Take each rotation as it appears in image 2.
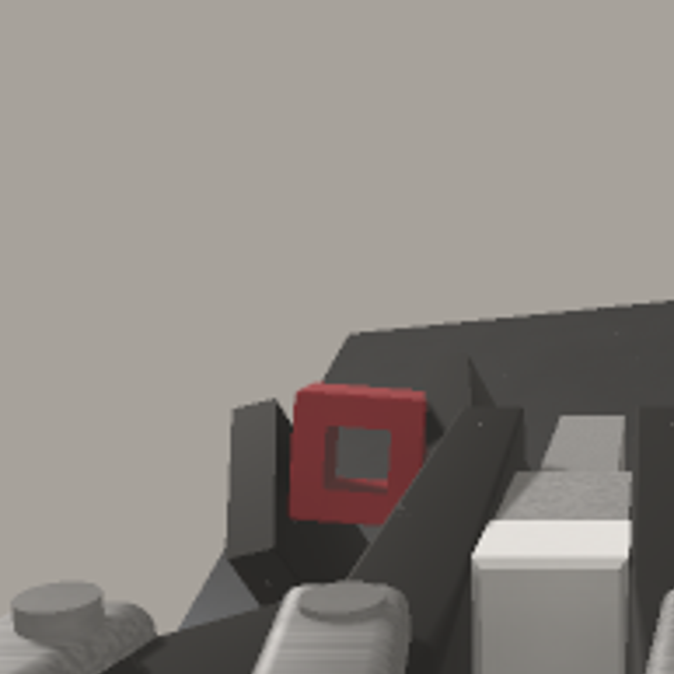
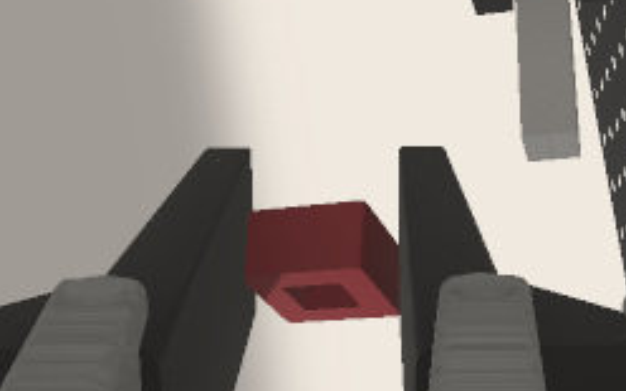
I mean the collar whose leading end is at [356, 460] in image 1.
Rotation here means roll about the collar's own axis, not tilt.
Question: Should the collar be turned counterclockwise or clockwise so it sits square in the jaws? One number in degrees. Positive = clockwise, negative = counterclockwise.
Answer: 19

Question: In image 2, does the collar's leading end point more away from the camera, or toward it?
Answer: away

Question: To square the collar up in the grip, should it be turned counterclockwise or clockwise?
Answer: clockwise
